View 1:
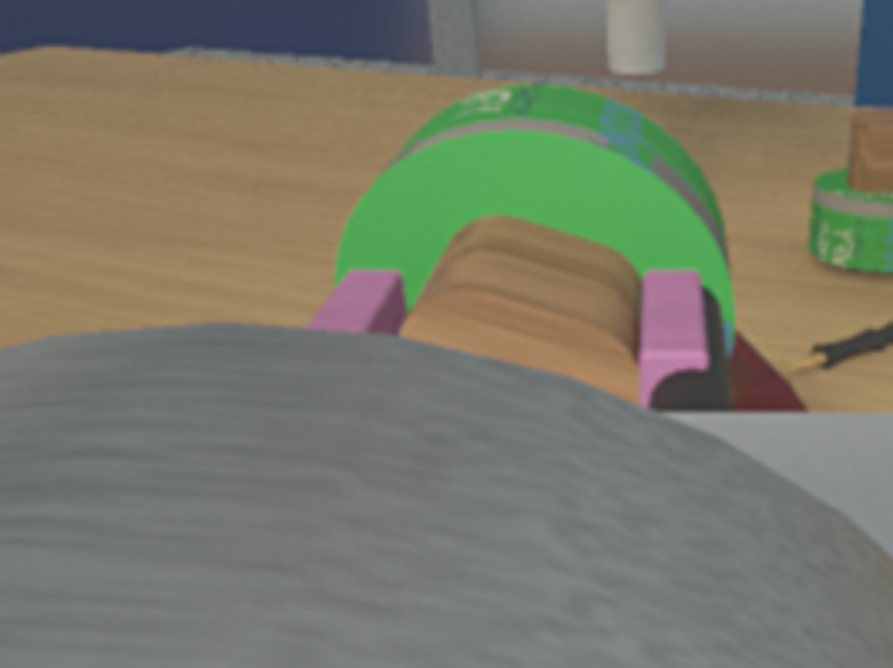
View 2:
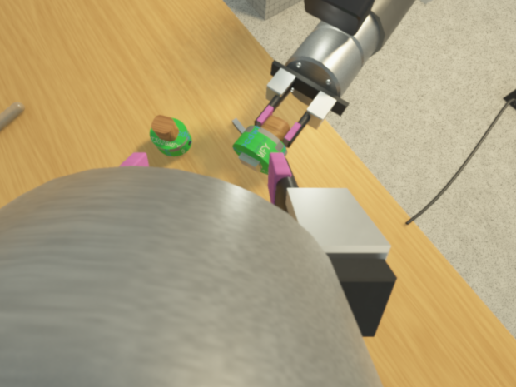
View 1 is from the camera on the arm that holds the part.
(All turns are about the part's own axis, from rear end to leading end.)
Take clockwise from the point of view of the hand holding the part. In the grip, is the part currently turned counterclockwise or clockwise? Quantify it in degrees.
Clockwise, 19°
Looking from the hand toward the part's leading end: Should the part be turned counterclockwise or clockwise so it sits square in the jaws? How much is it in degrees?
Counterclockwise, 19°
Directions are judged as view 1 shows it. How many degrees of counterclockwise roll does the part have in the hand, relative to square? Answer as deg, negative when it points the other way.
-19
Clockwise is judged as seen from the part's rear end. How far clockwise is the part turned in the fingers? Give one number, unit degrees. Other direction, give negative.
19
